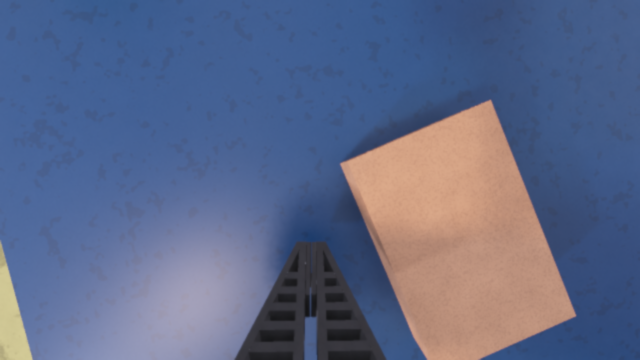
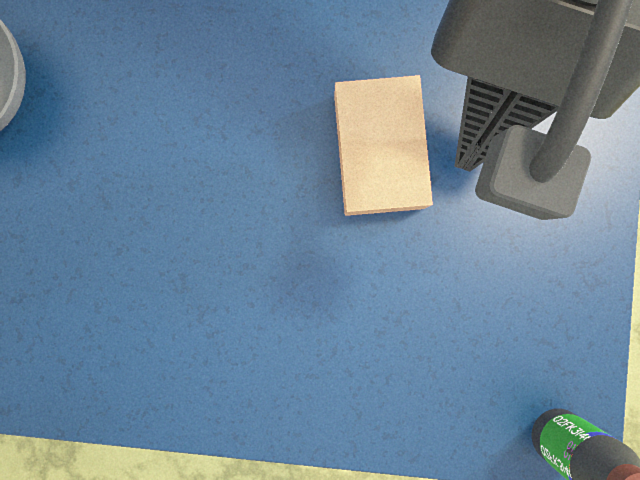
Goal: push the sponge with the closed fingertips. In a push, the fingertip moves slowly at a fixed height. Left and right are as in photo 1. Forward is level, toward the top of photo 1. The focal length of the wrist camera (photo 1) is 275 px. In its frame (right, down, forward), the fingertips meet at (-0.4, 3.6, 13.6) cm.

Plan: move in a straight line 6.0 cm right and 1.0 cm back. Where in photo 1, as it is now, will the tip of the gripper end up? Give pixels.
(430, 271)

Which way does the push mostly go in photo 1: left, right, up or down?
right

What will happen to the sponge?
It slides, and turns counterclockwise by about 20° (seen from above).

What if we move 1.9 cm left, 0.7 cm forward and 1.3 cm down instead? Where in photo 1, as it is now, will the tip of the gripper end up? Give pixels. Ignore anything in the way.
(275, 233)

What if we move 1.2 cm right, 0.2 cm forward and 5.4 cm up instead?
(352, 300)

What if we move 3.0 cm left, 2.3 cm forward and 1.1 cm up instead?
(244, 209)

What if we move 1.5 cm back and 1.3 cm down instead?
(311, 272)

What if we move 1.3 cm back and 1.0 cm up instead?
(311, 287)
